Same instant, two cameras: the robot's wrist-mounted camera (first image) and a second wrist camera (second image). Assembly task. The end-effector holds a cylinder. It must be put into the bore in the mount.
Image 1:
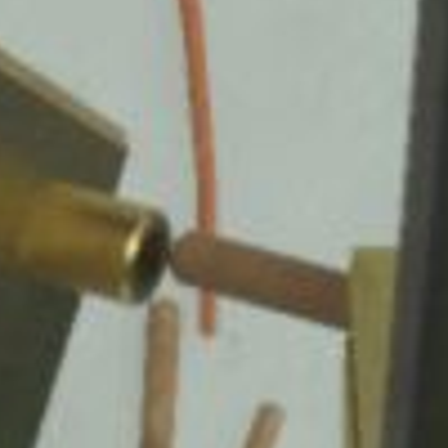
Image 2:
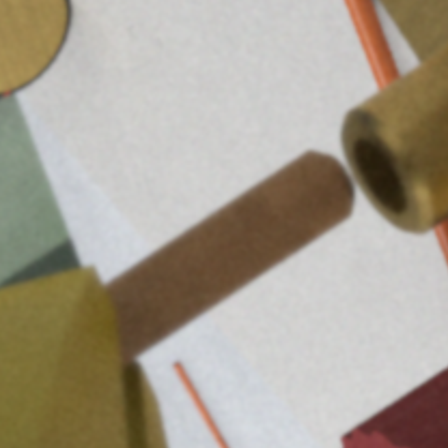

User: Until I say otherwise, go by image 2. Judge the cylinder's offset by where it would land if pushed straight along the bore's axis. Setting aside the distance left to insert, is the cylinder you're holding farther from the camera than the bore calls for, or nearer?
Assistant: Farther

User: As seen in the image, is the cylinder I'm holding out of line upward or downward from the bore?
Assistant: upward

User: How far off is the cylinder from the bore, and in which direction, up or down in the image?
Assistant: 1 mm up

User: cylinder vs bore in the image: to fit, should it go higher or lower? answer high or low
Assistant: low
